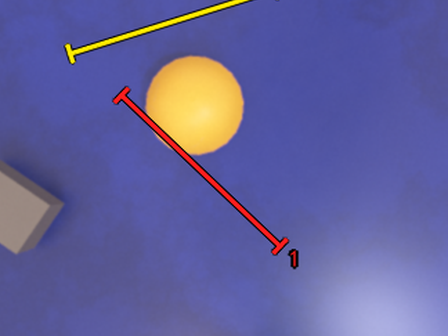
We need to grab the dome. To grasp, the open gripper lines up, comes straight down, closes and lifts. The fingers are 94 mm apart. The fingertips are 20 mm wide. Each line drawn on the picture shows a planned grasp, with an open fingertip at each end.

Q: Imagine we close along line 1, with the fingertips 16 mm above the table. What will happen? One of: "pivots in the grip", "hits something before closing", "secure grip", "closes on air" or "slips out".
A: slips out
